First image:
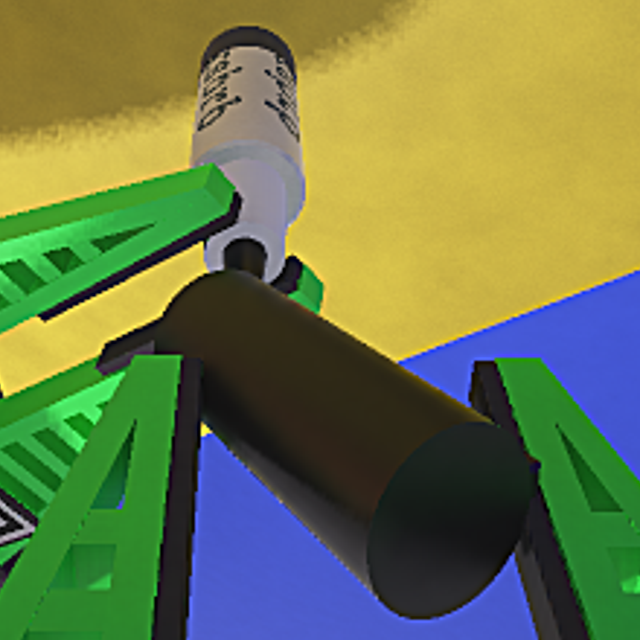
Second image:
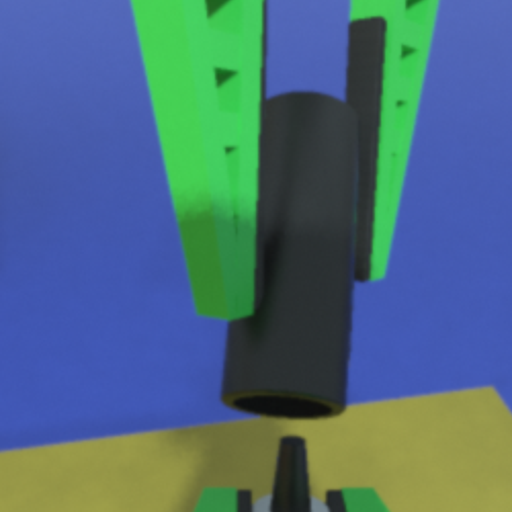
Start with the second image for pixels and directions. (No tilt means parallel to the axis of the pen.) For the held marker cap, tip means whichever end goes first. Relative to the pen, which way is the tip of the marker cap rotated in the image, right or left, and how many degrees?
Left, 2 degrees
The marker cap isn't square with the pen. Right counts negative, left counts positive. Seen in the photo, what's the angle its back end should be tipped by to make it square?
2°
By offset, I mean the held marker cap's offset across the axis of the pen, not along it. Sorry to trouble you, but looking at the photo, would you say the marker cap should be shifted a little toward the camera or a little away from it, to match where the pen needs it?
away
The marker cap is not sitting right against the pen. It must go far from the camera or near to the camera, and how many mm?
Far from the camera, by 2.4 mm.
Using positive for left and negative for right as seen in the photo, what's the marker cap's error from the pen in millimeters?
+1.4 mm
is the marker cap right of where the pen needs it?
no
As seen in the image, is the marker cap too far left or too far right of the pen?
Too far left
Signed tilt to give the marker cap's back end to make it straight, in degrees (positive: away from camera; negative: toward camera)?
-32°
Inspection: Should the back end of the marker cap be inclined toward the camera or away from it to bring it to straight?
The back end should be inclined 32° toward the camera.
